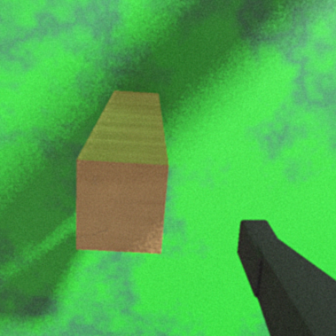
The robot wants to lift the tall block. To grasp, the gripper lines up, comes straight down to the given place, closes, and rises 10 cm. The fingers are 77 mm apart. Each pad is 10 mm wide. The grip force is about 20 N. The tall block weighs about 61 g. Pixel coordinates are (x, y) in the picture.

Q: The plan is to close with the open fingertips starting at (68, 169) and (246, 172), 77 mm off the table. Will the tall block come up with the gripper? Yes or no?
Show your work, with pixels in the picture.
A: Way in: clear.
The fingers overlap it by 45 mm from their tips.
Width at the pads: 31 mm
Once gripped, the pads press on it head-on.
Weight: about 61 g
Center of mass: (130, 146), 5 mm horizontally from the middle of where it's gripped
The pads can hold that.
Answer: Yes
